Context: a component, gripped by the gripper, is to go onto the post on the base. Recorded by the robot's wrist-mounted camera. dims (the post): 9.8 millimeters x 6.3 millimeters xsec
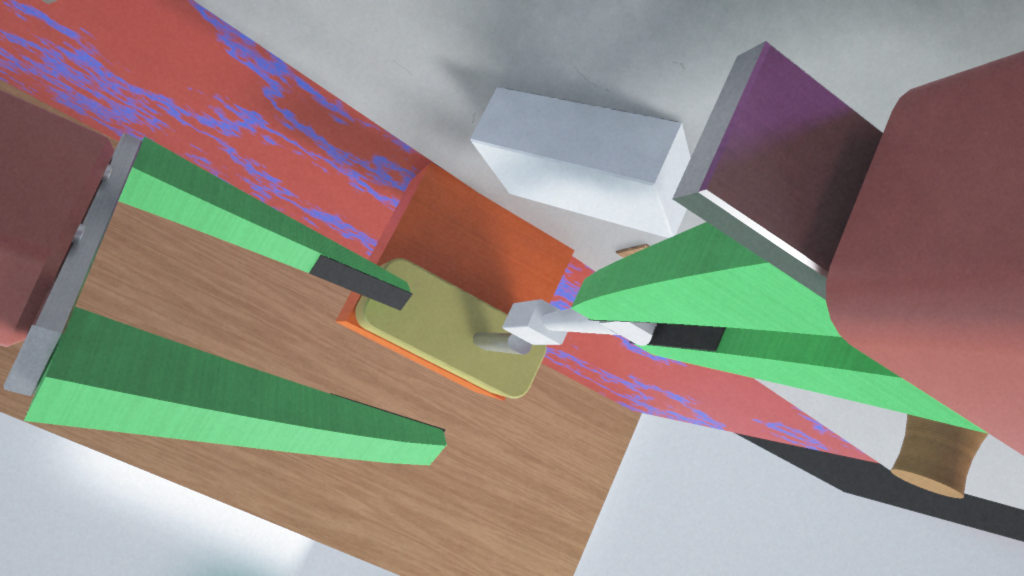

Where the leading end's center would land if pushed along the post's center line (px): (523, 323)
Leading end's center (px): (523, 323)
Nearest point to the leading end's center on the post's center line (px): (519, 343)
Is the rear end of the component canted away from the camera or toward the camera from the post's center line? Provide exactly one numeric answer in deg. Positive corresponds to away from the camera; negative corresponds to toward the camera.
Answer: 1
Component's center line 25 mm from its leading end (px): (550, 321)
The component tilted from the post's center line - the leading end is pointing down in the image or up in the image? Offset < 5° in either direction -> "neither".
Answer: neither
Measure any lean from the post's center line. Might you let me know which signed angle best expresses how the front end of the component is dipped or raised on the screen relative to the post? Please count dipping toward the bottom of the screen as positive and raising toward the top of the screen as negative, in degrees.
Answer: +2°
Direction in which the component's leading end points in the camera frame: [-0.36, 0.08, 0.93]
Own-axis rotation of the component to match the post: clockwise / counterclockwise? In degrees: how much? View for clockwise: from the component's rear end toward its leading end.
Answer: 0°
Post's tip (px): (519, 343)
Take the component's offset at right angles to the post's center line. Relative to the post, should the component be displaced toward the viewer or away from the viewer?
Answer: Toward the viewer
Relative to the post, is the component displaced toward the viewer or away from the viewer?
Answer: Away from the viewer
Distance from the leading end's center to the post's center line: 7.6 mm
